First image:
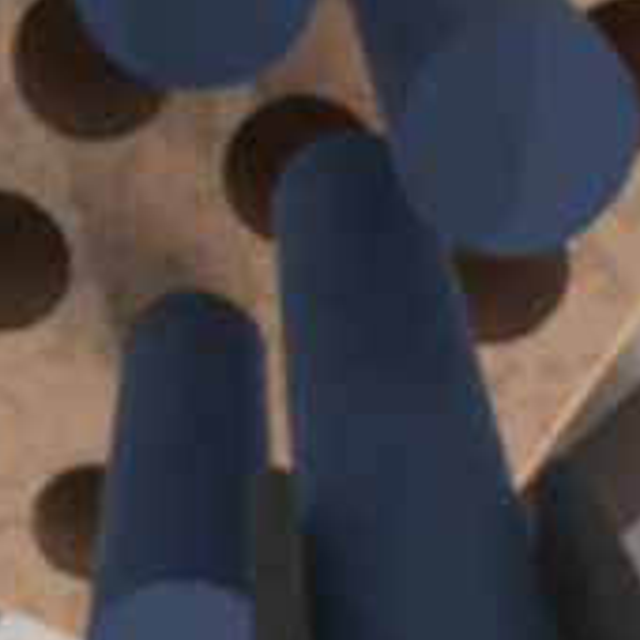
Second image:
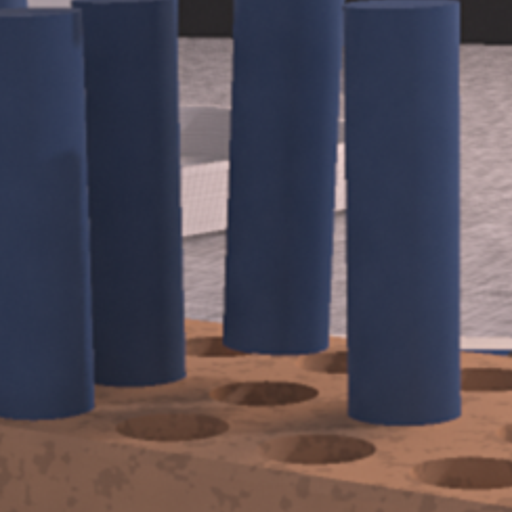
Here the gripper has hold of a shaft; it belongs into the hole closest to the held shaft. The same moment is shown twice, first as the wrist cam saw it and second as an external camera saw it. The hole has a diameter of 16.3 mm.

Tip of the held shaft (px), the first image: (352, 206)
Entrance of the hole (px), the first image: (300, 172)
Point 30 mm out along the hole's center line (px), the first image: (315, 280)
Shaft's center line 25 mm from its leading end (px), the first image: (371, 317)
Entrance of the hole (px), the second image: (263, 393)
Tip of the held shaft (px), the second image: (275, 344)
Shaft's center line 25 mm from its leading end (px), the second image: (281, 180)
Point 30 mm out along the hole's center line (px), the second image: (260, 195)
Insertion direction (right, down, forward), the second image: [0.04, 0.98, 0.19]
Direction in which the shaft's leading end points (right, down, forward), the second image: [-0.01, 0.98, 0.20]
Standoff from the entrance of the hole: 0.6 cm
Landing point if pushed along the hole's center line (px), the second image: (276, 385)
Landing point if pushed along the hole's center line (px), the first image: (347, 186)

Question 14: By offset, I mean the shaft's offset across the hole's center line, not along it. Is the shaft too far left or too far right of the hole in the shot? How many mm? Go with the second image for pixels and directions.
Right, 2 mm

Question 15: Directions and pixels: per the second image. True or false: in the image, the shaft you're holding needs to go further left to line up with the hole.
True

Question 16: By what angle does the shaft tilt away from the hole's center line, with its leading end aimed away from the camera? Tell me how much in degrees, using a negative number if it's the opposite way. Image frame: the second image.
0

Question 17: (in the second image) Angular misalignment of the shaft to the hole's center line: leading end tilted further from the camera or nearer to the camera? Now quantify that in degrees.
0°

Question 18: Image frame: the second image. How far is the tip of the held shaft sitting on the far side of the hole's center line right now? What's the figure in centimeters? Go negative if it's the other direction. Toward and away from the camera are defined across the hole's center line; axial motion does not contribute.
0.5

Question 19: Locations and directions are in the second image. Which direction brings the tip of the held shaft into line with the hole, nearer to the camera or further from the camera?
Nearer

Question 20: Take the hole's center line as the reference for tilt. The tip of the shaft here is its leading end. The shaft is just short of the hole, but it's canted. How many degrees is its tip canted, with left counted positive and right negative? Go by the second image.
+3°

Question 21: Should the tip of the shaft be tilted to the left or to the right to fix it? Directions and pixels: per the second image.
The tip should be tilted to the right.
